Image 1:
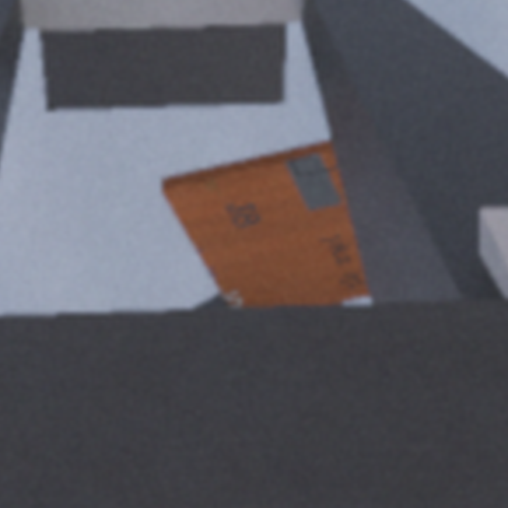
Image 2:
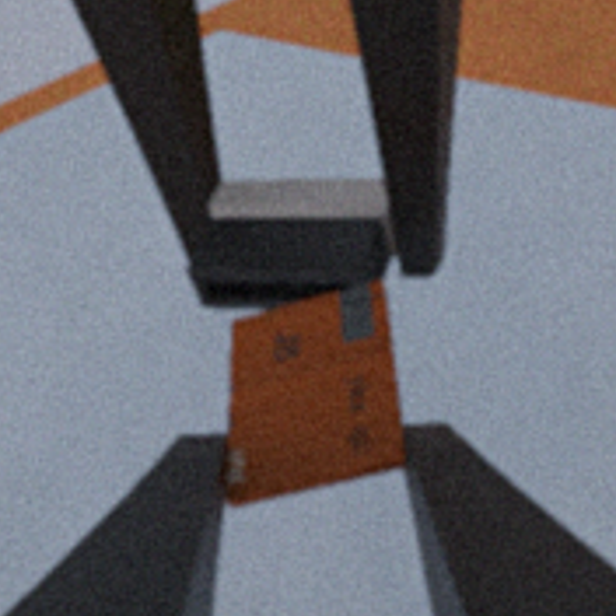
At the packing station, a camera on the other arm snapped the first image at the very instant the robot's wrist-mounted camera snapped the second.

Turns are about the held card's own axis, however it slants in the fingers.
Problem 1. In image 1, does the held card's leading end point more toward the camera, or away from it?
Toward

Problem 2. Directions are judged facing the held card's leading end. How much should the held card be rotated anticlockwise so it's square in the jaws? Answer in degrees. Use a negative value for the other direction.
+17

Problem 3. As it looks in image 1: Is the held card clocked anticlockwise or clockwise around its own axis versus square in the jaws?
Clockwise

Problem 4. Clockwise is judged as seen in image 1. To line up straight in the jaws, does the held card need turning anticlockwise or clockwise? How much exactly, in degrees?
Anticlockwise, 17°

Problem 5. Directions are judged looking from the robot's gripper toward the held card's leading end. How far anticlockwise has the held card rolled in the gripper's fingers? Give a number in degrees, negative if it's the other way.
+17

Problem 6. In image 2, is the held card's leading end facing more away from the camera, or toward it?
Away
